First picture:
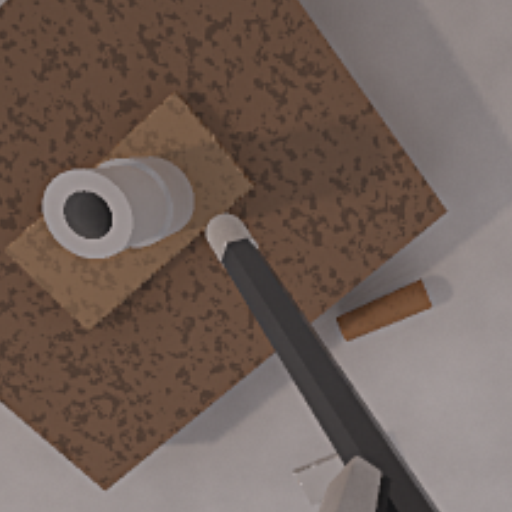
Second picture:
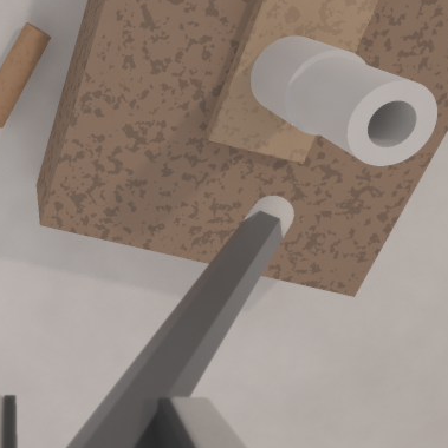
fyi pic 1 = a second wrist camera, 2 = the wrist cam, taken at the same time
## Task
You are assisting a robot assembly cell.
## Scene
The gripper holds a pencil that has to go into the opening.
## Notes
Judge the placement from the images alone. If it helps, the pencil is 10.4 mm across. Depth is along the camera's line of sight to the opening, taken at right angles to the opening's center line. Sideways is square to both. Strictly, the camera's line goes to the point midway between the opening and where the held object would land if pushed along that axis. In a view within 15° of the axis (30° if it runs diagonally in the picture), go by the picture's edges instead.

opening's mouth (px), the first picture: [88, 215]
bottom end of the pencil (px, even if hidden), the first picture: [224, 230]
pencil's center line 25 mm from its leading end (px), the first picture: [254, 276]
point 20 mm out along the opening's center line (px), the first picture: [60, 222]
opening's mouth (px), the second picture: [391, 124]
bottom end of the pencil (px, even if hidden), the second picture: [273, 213]
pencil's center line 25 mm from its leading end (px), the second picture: [252, 244]
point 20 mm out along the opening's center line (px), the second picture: [435, 145]
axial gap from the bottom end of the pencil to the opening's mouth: 11.0 mm
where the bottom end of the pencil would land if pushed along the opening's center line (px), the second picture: [259, 198]
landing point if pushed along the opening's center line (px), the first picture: [230, 226]
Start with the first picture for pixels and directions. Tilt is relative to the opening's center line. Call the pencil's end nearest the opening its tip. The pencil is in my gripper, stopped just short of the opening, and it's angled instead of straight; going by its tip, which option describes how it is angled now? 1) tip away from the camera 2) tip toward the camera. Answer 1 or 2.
1
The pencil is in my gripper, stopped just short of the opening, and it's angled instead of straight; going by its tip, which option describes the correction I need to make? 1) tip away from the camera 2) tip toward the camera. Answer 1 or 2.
2
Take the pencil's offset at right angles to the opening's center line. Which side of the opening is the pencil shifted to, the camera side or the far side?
The camera side, 34.4 mm.
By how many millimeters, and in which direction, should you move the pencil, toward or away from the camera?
34.4 mm away from the camera
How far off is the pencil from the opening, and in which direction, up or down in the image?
16.2 mm down
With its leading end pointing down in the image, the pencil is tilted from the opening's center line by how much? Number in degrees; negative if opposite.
-27
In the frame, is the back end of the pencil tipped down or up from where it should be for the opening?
down
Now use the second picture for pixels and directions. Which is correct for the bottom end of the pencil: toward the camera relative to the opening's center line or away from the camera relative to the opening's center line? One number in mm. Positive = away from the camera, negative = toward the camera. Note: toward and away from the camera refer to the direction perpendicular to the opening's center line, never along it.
-15.1
